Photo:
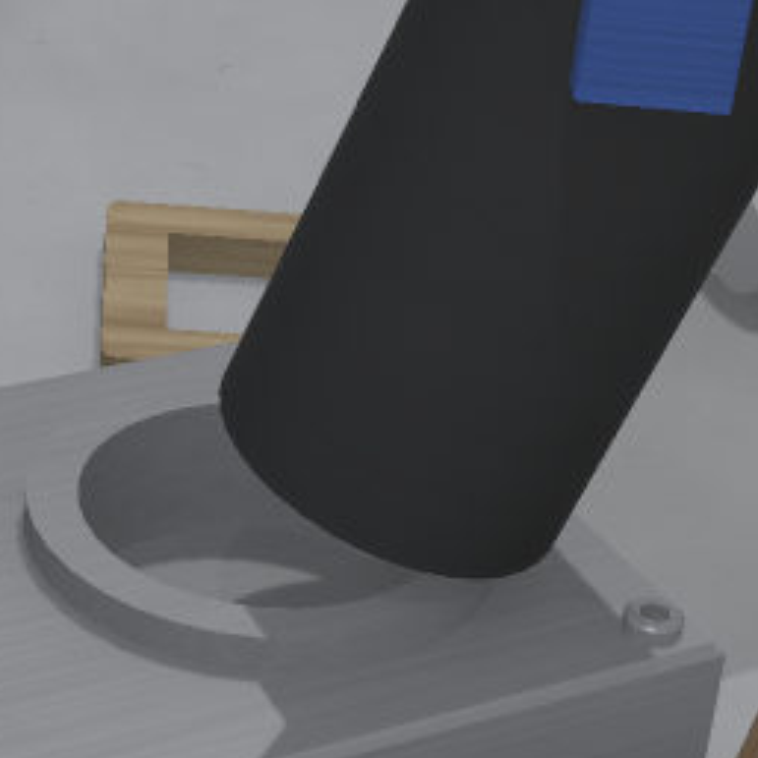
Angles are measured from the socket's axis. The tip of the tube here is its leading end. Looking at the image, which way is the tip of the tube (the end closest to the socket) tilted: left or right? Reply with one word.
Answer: left
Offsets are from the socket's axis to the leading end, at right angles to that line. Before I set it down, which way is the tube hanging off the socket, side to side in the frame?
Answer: Right
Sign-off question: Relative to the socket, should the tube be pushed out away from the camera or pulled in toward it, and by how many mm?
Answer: In toward the camera, 1.9 mm
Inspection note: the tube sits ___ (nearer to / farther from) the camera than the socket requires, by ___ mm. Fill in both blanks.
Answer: Farther from, 1.9 mm
